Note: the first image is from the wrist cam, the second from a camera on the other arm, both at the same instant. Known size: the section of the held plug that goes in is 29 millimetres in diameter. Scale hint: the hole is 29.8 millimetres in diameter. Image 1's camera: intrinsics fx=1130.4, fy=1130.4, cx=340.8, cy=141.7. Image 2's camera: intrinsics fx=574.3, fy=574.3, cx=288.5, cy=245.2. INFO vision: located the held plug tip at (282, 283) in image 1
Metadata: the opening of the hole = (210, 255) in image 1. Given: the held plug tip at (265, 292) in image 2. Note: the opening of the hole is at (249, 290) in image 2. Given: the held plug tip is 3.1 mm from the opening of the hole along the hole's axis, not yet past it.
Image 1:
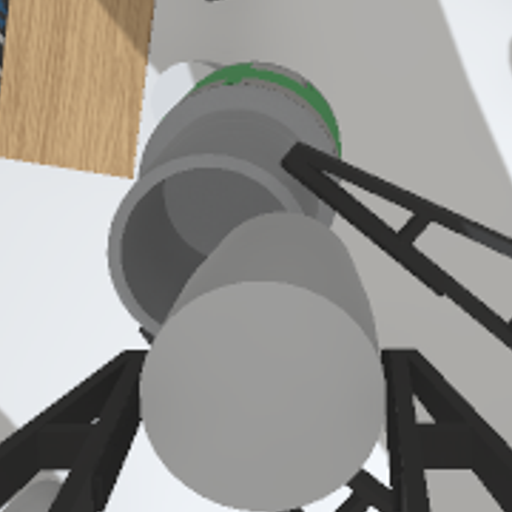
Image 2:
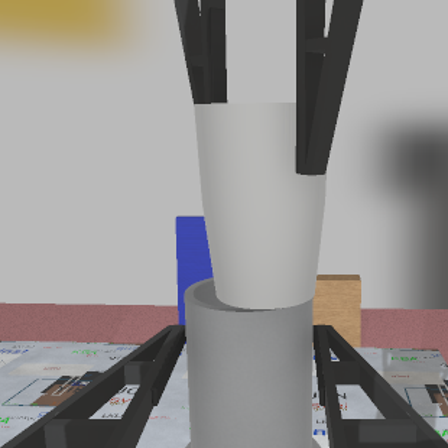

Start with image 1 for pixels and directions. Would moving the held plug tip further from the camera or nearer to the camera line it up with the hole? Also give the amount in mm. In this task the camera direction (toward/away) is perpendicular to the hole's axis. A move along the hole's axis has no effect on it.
0.2 mm nearer

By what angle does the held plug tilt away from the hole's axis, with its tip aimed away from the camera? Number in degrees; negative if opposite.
-1

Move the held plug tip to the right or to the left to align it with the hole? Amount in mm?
12.8 mm left
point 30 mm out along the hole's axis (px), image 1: (184, 316)
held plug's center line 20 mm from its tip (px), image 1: (275, 326)
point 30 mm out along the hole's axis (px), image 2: (247, 178)
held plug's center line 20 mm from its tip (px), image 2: (264, 212)
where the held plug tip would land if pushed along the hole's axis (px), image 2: (265, 304)
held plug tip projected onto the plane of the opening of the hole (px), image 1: (283, 277)

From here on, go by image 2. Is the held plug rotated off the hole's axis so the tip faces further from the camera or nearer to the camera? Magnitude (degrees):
0 degrees
